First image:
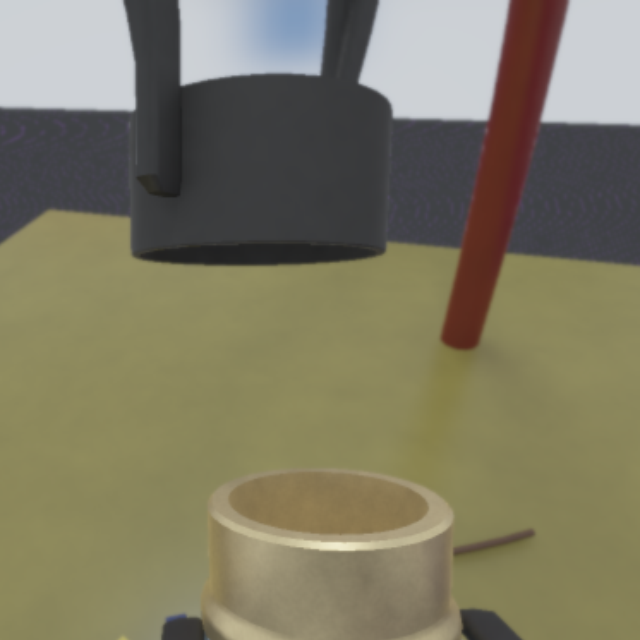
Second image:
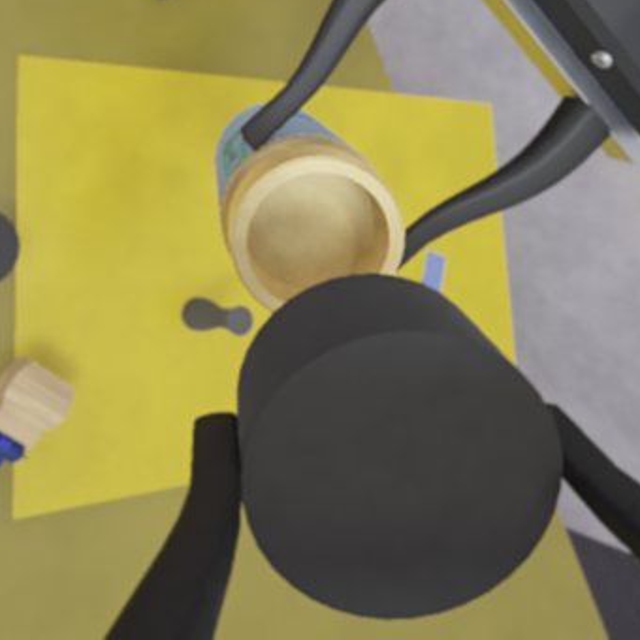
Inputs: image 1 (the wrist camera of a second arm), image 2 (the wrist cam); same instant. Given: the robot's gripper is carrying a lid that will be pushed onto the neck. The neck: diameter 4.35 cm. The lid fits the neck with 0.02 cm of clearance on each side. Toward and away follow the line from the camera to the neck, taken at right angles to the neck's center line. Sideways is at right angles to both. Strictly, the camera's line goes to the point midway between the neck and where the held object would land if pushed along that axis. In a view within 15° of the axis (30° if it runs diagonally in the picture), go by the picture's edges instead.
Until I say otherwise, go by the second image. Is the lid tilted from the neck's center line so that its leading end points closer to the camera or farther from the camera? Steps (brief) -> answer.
If it were straight, the lid would be seen about 34° from end-on
It's seen about 32° from end-on
Its tail end leans 34 - 32 = 2° closer to the camera, so its leading end points farther from the camera
=> Farther
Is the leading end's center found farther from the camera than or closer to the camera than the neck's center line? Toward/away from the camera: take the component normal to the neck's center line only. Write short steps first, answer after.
The second image: leading end at [364, 395], neck at [318, 242]
The first image: leading end at [255, 256], neck at [324, 498]
Let g be the gap along the axis, d the offset away from the second image's camera, and s the offset to the right in the second image
s ≈ -5.6 mm
In the second image it looks 28.1 mm out along the axis: 0.36 g + 0.93 d + 0.04 s = 28.1
In the first image it looks 44.6 mm out along the axis: 0.95 g + 0.01 d - 0.31 s = 44.6
Solving: g = 45.0 mm, d = 13.0 mm
=> Farther
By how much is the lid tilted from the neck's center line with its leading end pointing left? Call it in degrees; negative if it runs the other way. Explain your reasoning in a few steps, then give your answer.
Leading end at [364, 395]
20 mm back along its center line: [395, 465]
If it were straight, that would be at [397, 468]
The difference has a component of 0.7 px left
At about 6.6 px/mm, that's 0.7 / 6.6 = 0.1 mm
Its tail end leans asin(0.1 / 20) = 0° that way
=> 0
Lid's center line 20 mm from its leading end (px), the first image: [256, 146]
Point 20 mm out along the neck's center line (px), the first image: [324, 391]
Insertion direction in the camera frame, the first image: [0.03, 0.99, 0.14]
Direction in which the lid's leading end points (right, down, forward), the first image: [0.00, 0.99, 0.14]
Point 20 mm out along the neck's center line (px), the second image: [334, 272]
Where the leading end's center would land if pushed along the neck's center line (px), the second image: [319, 295]
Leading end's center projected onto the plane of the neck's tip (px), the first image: [259, 485]
